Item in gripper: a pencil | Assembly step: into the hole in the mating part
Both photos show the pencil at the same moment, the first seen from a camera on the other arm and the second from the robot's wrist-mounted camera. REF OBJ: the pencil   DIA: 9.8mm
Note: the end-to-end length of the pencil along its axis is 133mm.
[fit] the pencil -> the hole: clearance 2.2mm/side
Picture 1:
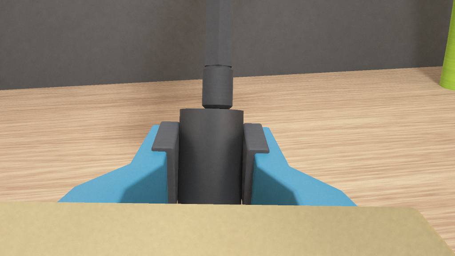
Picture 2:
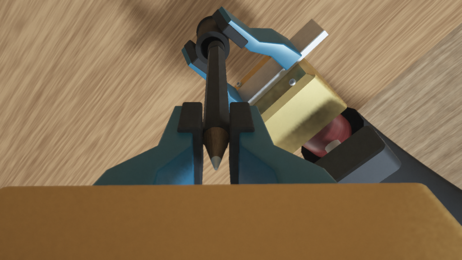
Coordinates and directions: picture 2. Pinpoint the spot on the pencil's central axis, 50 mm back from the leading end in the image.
(216, 74)
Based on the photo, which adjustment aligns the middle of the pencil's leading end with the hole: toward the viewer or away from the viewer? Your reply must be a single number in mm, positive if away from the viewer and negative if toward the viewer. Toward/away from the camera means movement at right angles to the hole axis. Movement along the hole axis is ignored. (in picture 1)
1
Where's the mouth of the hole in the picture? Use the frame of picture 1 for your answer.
(211, 110)
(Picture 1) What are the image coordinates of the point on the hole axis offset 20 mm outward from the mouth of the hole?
(213, 48)
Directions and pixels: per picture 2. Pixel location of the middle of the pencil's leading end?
(216, 48)
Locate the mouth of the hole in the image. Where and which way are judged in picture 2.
(212, 48)
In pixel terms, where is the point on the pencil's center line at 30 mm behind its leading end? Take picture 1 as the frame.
(219, 15)
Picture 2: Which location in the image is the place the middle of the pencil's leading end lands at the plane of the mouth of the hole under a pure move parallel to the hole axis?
(216, 48)
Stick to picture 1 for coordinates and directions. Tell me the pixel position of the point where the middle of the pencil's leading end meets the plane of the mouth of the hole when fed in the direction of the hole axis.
(217, 110)
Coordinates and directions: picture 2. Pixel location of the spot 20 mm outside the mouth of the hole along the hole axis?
(212, 57)
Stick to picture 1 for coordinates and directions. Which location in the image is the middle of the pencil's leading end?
(217, 108)
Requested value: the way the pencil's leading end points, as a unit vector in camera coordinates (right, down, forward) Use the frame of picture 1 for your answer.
[-0.02, 1.00, -0.01]
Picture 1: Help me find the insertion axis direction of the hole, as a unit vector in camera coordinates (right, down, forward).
[-0.02, 1.00, -0.01]
